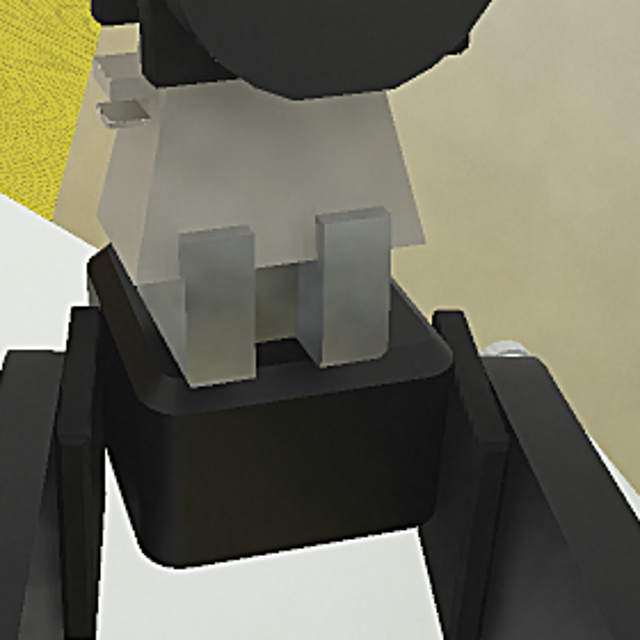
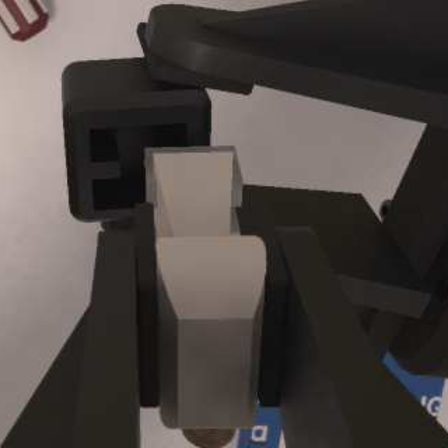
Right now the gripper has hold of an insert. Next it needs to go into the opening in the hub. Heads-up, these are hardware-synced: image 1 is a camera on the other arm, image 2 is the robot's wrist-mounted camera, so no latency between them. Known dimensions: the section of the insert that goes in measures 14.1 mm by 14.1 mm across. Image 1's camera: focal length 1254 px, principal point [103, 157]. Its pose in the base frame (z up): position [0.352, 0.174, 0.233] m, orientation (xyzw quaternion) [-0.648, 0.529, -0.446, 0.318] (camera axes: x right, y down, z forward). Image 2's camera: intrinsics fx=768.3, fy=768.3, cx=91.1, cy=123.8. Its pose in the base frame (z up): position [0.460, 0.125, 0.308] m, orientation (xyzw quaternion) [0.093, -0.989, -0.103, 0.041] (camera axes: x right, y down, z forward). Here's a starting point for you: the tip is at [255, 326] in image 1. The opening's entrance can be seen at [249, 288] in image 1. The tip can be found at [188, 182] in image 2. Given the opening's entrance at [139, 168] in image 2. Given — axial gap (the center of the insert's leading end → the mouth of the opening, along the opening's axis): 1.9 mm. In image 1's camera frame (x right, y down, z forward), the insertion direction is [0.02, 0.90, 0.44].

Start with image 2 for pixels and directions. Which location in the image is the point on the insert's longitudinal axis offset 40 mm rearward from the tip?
[212, 366]

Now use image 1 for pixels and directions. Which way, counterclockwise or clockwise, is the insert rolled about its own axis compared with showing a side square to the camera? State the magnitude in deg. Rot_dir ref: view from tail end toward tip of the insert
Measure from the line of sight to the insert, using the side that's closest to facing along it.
counterclockwise, 18.6 deg

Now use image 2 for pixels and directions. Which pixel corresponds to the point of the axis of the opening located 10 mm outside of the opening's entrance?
[145, 201]

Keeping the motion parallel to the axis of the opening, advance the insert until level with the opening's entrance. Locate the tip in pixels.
[187, 176]

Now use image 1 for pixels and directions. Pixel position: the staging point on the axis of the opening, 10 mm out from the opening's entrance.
[252, 174]

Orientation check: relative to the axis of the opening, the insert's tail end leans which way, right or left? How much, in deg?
left, 2.0 deg

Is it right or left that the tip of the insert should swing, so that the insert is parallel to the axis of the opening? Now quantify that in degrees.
left, 2.0 deg

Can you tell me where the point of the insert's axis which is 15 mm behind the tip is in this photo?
[254, 131]

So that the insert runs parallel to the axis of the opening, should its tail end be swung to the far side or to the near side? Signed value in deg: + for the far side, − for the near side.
-4.9

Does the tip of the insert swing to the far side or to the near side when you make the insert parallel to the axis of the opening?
far side

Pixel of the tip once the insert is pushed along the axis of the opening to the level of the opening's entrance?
[254, 347]

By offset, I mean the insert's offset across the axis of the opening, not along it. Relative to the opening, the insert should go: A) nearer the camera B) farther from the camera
B

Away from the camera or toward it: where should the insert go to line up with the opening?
Away from it

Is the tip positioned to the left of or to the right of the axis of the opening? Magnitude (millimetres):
right, 0.5 mm

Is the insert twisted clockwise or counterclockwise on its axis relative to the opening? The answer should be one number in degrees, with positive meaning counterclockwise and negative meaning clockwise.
0.3
